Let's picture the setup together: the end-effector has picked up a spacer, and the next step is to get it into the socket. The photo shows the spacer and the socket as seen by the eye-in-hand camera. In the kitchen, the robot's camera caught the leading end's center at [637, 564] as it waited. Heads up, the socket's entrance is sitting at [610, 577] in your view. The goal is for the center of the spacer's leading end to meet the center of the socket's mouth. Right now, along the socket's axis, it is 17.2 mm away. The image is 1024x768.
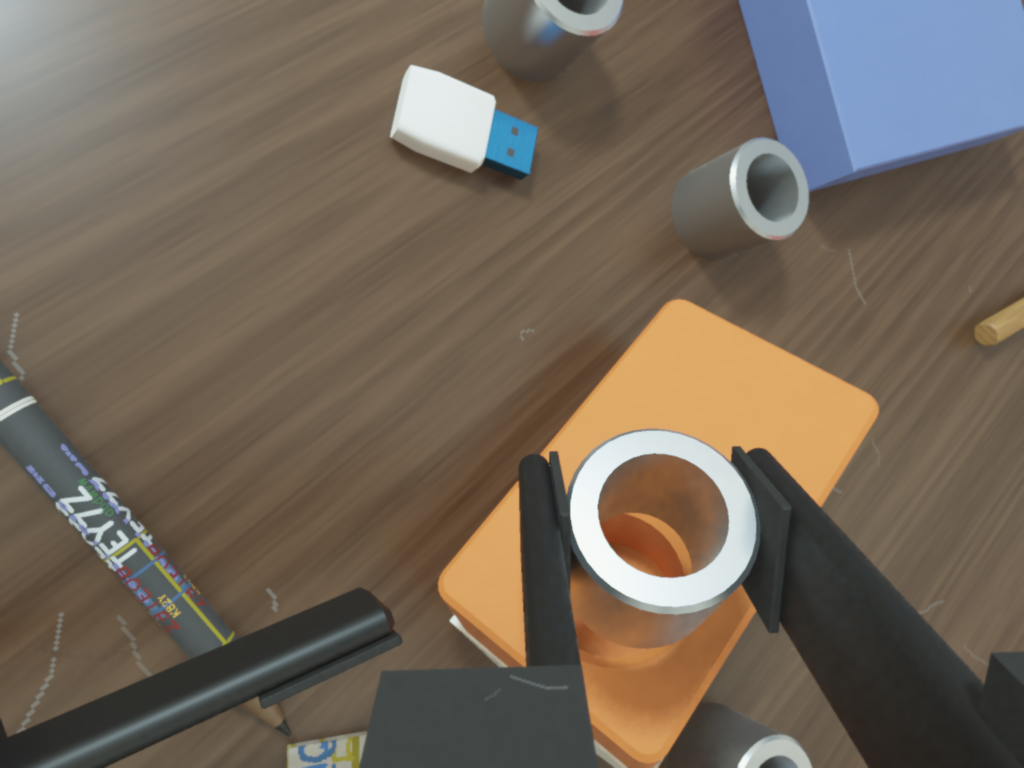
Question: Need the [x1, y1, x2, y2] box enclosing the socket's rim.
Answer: [537, 508, 686, 655]

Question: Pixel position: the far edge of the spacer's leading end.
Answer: [643, 490]

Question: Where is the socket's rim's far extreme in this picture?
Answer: [618, 508]

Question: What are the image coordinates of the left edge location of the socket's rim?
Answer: [538, 567]

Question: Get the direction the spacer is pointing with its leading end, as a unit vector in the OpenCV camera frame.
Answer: [0.01, 0.51, 0.86]

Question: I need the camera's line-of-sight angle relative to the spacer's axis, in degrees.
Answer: 18.8

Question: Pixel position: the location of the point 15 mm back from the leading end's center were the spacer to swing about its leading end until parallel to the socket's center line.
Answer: [642, 531]

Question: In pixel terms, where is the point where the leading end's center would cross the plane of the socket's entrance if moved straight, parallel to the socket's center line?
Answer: [632, 593]

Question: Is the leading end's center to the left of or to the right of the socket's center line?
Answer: right

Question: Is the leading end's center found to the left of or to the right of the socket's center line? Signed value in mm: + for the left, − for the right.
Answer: -4.1

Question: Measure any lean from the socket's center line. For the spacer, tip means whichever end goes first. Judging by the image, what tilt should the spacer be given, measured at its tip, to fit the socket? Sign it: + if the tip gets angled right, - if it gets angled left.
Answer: 5.6°

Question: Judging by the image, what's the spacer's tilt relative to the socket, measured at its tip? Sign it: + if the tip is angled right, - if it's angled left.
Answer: -5.6°

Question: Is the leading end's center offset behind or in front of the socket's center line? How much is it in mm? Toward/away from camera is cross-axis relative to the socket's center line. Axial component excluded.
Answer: 2.2 mm in front
